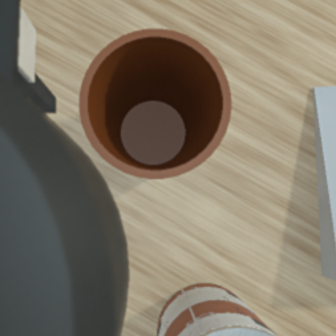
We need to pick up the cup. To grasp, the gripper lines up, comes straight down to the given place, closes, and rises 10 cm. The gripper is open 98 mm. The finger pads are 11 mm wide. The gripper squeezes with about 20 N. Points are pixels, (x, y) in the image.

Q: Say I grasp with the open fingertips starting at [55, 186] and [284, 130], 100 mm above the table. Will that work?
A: No
